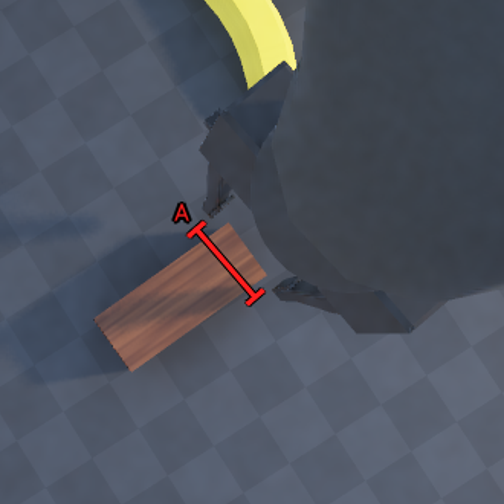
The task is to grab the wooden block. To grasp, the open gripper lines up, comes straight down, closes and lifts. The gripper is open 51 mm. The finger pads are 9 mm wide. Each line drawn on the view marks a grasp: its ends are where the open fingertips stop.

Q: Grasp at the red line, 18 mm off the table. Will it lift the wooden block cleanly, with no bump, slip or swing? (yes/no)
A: yes
